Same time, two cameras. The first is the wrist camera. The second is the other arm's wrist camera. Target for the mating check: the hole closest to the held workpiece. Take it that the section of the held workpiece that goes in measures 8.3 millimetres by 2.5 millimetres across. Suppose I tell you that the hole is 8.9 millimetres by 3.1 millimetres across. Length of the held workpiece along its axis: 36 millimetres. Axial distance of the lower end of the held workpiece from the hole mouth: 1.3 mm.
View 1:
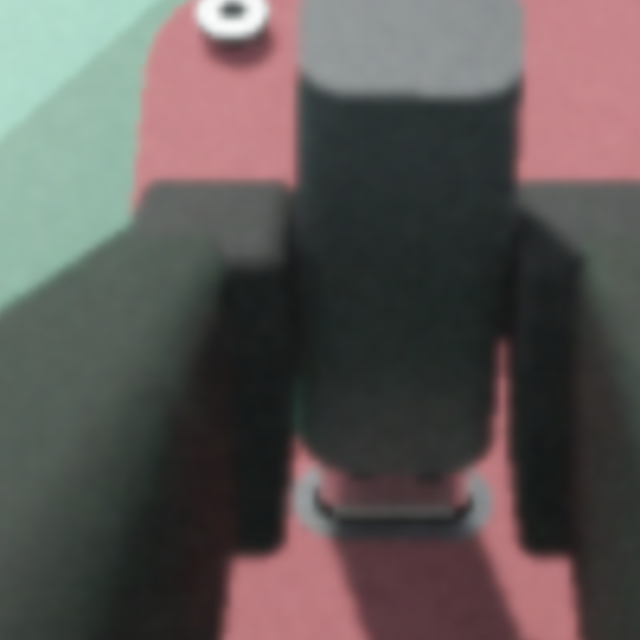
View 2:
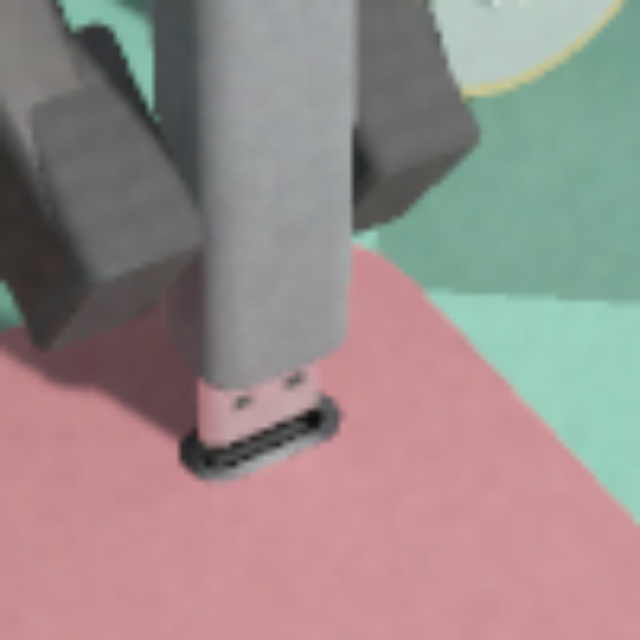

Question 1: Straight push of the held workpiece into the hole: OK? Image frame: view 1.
Yes. It's lined up and straight, so push it straight in.
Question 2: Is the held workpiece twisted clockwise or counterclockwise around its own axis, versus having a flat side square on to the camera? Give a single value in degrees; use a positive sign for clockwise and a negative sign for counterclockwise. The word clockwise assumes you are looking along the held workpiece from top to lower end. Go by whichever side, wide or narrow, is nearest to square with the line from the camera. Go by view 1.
-2
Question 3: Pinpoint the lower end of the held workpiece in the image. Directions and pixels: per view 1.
(394, 491)
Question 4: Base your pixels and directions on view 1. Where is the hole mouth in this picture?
(393, 500)
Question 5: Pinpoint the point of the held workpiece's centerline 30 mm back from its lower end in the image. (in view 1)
(407, 120)
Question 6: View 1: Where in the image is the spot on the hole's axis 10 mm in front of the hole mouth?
(397, 392)
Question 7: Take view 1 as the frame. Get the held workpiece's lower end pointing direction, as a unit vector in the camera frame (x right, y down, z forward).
[-0.02, 0.66, 0.75]
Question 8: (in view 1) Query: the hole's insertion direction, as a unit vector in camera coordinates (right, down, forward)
[-0.02, 0.66, 0.75]
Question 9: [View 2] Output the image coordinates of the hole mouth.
(260, 434)
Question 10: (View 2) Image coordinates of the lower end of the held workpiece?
(258, 417)
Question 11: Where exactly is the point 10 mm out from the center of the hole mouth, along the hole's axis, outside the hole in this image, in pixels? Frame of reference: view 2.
(259, 318)
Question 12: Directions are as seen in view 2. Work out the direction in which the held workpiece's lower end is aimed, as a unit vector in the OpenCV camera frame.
[0.01, 0.64, 0.77]
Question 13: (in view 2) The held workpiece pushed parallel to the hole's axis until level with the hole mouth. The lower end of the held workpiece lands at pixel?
(258, 432)
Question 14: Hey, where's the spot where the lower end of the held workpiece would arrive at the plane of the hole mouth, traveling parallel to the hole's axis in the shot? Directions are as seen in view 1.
(393, 504)
